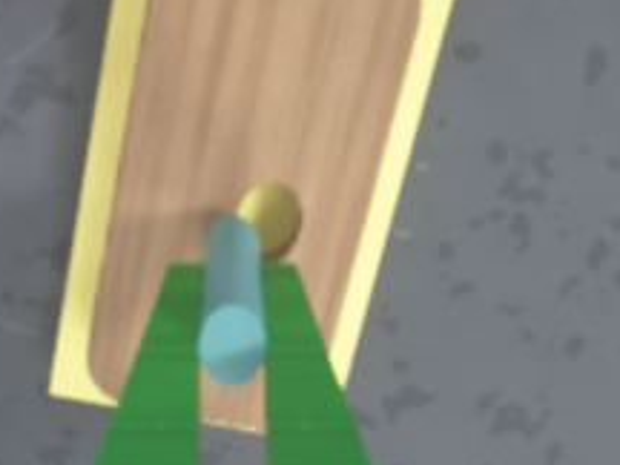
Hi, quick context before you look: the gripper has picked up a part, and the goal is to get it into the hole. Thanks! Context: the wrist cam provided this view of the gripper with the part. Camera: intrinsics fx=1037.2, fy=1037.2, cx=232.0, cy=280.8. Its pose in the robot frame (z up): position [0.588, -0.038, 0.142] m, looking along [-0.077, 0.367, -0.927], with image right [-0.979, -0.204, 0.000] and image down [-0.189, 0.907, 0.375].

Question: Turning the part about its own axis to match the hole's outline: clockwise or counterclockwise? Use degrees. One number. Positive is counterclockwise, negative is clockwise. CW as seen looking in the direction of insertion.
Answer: -11.8
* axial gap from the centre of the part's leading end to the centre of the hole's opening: 3 mm

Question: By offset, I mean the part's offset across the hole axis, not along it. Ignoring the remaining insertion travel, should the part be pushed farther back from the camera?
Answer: No.

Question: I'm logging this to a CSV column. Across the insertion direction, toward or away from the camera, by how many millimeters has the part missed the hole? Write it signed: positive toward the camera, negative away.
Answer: -2

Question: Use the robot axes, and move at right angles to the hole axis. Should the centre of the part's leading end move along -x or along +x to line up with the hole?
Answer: -x
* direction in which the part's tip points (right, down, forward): [0.00, -0.42, 0.91]

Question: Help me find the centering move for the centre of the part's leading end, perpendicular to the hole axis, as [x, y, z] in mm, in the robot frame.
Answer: [-4.1, -3.4, 0.0]

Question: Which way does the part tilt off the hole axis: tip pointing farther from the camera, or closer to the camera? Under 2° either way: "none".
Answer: closer

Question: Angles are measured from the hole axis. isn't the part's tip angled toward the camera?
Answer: yes

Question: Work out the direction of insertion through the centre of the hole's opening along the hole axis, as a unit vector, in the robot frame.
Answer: [0.00, 0.00, -1.00]
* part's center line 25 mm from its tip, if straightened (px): (232, 331)
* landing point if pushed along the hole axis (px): (232, 242)

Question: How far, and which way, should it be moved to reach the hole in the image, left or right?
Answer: 5 mm right
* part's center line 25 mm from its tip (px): (232, 342)
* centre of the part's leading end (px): (232, 250)
